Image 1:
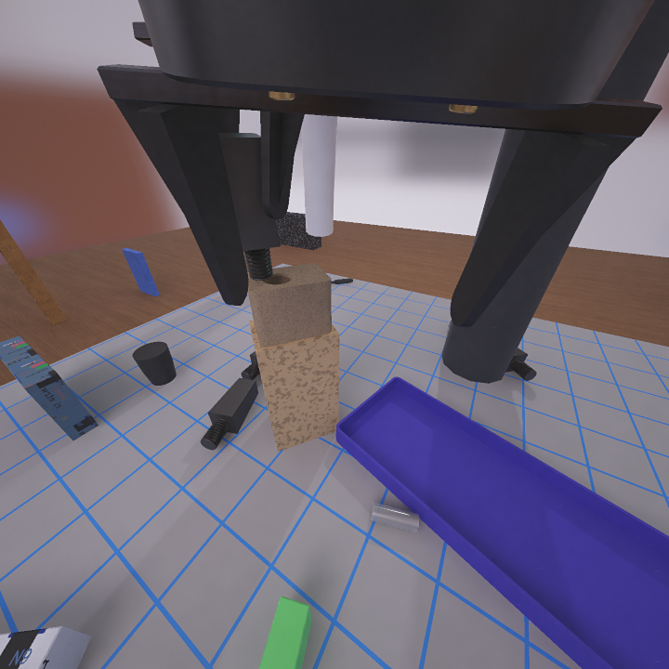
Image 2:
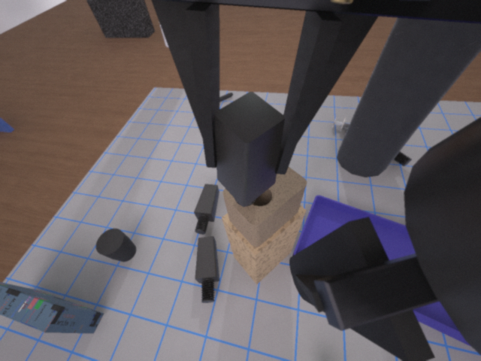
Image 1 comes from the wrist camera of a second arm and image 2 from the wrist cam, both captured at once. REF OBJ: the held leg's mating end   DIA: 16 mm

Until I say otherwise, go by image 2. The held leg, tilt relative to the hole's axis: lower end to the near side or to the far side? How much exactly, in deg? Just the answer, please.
Far side, 7°
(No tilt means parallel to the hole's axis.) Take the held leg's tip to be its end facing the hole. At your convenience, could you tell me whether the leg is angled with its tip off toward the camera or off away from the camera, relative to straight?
Away
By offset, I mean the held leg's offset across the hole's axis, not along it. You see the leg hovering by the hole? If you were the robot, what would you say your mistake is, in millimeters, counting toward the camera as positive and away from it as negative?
+2.4 mm
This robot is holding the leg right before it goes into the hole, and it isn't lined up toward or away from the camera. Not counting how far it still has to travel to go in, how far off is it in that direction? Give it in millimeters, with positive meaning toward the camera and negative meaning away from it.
+2.4 mm
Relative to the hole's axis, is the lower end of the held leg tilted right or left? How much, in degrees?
Left, 4°
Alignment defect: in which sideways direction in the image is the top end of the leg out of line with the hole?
Right
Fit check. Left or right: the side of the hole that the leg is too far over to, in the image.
Left
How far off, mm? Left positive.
10.7 mm
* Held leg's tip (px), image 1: (261, 275)
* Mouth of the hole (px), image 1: (277, 278)
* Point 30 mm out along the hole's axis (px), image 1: (271, 231)
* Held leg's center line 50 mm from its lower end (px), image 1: (246, 192)
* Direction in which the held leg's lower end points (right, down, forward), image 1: [-0.03, 0.75, 0.67]
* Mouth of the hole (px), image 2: (260, 194)
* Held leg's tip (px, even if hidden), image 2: (245, 196)
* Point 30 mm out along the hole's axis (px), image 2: (260, 167)
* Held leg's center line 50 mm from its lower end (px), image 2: (247, 153)
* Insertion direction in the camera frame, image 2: [0.09, 0.57, 0.81]
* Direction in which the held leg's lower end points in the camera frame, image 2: [0.02, 0.47, 0.88]
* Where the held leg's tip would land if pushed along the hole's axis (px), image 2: (245, 198)
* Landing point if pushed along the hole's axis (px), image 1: (261, 278)
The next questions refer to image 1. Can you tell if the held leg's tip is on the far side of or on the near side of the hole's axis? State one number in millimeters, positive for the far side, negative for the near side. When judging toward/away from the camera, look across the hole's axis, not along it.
3.7
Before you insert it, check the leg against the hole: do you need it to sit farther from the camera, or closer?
Closer
